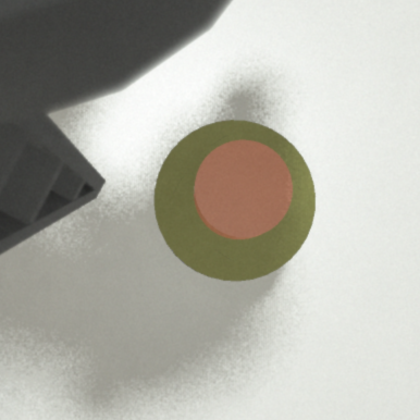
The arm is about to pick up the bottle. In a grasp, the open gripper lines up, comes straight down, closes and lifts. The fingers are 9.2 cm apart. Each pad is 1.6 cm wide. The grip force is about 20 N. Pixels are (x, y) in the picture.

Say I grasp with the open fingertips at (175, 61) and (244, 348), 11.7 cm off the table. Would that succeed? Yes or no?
Yes
